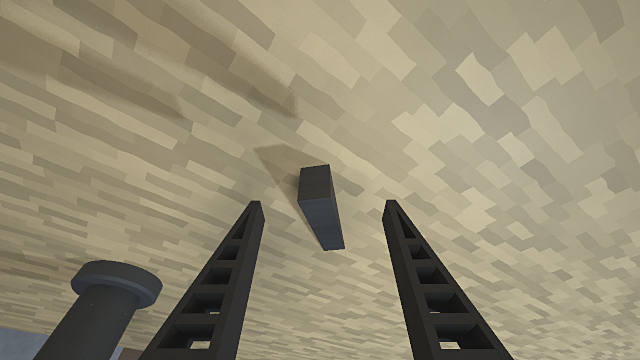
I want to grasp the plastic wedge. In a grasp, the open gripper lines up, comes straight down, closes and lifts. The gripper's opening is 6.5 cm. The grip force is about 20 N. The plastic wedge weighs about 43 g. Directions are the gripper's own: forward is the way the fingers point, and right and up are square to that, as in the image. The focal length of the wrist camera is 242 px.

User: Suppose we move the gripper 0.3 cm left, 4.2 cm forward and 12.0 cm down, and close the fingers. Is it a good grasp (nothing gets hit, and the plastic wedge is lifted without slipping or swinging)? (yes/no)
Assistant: no
